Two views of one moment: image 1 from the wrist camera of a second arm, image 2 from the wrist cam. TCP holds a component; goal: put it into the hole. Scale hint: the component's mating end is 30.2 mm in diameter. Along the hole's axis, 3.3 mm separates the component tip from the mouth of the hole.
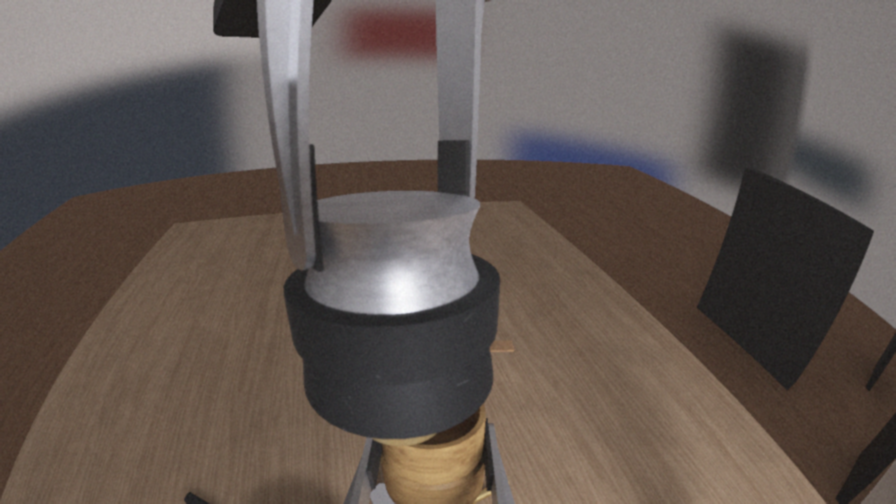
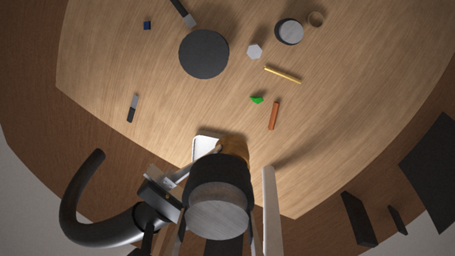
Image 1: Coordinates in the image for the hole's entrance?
(431, 409)

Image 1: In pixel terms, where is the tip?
(402, 415)

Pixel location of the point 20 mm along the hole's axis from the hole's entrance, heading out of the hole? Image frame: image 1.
(429, 364)

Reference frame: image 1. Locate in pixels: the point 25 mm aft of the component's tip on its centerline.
(396, 353)

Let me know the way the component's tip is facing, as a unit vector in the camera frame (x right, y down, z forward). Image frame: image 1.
[0.00, 0.95, 0.30]

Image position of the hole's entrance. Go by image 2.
(231, 168)

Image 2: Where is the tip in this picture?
(220, 168)

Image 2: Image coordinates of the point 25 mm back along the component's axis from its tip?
(219, 184)

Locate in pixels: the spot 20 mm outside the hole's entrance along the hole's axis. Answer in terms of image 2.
(231, 180)

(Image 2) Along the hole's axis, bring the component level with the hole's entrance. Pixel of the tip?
(220, 166)

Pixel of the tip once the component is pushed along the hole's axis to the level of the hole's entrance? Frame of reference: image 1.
(402, 421)

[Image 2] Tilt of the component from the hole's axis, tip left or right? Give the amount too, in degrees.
0 degrees

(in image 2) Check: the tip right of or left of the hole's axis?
left

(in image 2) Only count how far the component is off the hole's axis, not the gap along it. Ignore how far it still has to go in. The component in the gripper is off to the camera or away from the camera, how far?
To the camera, 2.1 mm.

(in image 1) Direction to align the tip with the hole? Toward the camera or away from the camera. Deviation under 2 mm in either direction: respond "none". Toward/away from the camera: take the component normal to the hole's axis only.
away

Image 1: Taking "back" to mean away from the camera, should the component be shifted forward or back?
back
